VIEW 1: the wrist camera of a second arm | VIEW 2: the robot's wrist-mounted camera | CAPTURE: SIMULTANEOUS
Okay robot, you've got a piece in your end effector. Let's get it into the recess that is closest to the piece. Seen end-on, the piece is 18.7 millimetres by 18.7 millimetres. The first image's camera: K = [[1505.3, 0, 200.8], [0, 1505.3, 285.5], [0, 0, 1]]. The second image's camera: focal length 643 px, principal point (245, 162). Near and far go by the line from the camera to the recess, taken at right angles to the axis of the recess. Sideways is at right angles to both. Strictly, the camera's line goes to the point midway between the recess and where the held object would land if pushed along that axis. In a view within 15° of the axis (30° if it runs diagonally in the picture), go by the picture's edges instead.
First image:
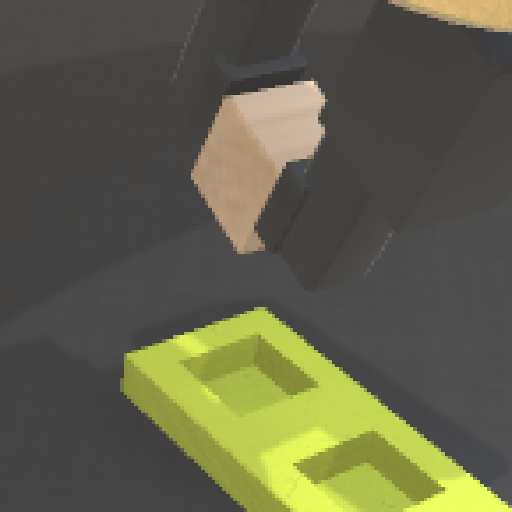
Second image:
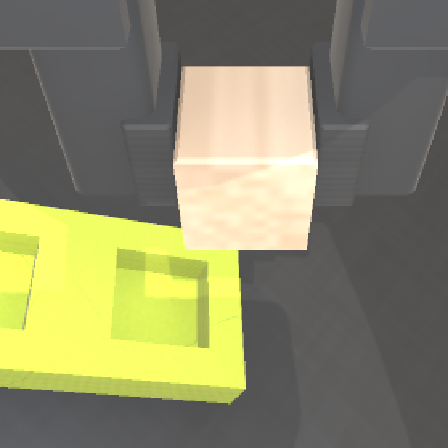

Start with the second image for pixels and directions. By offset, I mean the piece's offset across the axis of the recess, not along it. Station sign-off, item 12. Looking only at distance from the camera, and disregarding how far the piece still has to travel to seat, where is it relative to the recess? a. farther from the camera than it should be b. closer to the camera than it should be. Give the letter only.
a
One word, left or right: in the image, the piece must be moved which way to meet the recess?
left
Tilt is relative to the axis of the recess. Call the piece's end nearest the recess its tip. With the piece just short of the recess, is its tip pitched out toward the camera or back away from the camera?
Back away from the camera
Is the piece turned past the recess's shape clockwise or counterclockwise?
clockwise
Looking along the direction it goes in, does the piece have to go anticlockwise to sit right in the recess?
Yes
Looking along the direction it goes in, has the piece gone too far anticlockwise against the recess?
No
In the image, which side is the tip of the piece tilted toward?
Right
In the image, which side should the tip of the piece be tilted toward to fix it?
Left
